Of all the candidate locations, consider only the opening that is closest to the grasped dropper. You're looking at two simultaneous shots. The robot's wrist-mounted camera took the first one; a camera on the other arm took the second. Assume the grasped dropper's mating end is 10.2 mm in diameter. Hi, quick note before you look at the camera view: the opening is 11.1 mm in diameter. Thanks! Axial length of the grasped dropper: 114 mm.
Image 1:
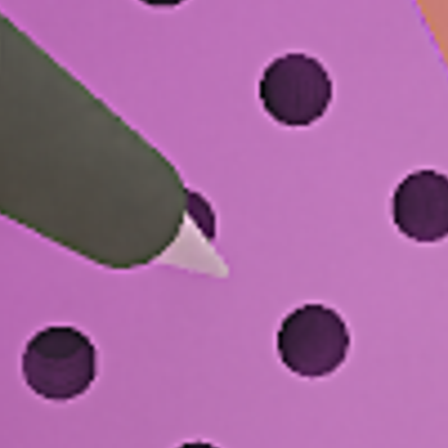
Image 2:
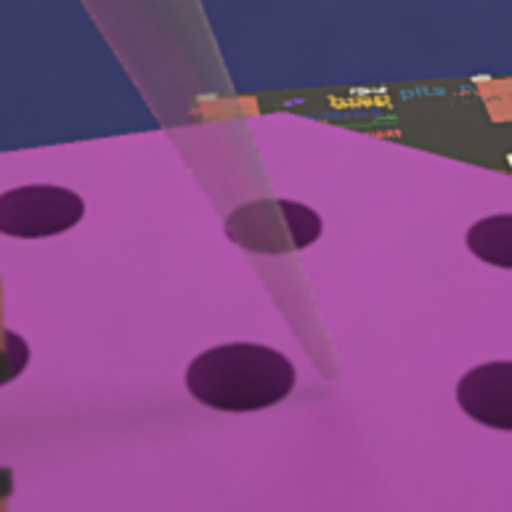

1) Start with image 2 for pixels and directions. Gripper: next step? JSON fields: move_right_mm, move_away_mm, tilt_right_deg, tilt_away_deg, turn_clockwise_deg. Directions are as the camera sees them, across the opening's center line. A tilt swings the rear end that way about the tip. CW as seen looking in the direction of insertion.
{"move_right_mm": -9.0, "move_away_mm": 2.3, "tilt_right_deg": 22, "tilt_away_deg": 1, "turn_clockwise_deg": 0}
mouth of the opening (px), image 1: [179, 225]
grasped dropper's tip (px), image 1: [222, 271]
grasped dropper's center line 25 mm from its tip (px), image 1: [183, 245]
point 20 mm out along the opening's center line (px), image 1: [192, 228]
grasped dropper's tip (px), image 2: [331, 372]
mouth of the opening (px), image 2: [240, 376]
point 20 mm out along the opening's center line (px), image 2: [233, 204]
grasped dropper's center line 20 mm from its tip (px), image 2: [250, 212]
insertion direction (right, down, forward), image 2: [-0.01, 0.72, 0.70]
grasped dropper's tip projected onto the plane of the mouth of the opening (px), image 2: [331, 390]
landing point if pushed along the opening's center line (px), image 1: [220, 271]
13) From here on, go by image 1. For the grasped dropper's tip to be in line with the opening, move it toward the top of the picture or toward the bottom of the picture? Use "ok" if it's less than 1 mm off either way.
up
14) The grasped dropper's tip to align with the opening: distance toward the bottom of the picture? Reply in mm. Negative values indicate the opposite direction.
-7
